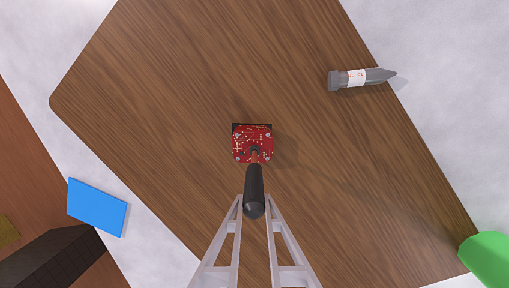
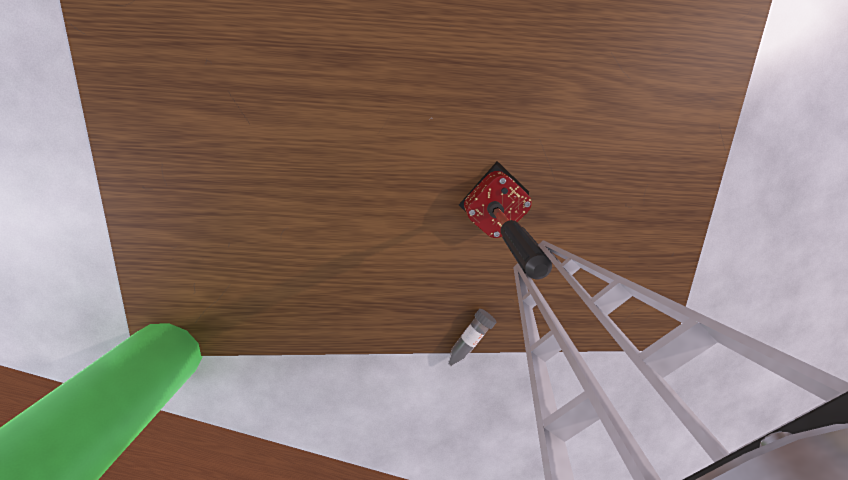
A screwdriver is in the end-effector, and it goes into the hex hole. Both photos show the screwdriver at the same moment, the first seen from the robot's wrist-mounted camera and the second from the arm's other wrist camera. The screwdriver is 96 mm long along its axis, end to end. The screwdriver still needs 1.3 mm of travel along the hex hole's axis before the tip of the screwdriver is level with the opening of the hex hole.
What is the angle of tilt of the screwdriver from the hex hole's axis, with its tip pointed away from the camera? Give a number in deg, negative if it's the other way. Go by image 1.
0
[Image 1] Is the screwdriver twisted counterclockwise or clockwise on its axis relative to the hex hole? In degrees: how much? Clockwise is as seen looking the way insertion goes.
Hard to tell from this view: probably between 24° clockwise and 8° counterclockwise. I'd look again from closer, or from another side.
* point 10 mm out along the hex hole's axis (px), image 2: (499,215)
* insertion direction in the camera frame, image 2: [0.00, -0.36, 0.93]
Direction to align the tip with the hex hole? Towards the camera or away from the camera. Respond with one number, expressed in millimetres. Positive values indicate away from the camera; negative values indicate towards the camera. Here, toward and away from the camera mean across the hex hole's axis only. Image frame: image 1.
0.2
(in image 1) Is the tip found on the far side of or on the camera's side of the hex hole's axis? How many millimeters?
camera's side, 0.2 mm
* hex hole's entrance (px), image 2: (496,211)
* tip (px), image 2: (497,211)
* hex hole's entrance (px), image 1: (254,152)
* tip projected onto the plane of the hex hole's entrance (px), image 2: (496,211)
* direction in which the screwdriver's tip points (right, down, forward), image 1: [0.01, -0.32, 0.95]
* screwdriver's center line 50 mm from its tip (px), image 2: (514,235)
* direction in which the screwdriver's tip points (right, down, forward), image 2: [0.00, -0.36, 0.93]
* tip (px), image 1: (254,152)
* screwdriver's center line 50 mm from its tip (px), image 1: (254,175)
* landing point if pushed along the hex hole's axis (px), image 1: (254,151)
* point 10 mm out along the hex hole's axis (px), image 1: (254,155)
